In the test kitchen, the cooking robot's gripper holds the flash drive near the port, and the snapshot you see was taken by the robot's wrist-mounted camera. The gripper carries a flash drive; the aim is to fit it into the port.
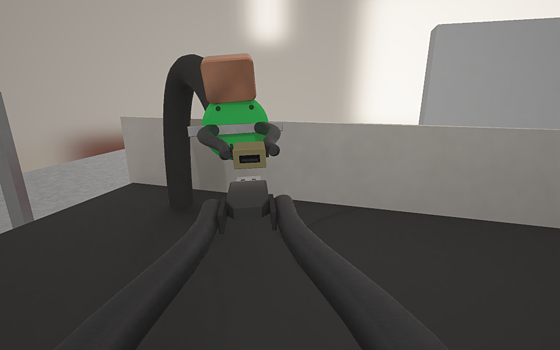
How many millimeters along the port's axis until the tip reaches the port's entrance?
Hard to tell from nearly end-on: about 11 to 29 mm. A look from the side would help.

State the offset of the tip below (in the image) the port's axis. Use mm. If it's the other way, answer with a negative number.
4.6
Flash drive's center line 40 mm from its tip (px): (247, 213)
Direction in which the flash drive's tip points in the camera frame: [-0.09, -0.29, 0.95]

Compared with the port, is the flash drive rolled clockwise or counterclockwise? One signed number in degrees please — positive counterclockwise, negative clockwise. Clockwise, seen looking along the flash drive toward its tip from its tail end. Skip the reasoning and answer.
0
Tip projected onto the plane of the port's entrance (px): (249, 166)
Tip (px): (248, 180)
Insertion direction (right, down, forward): [-0.09, -0.29, 0.95]

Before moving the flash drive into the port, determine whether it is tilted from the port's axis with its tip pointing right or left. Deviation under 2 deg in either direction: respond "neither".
neither
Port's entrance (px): (249, 159)
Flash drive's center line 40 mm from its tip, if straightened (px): (247, 213)
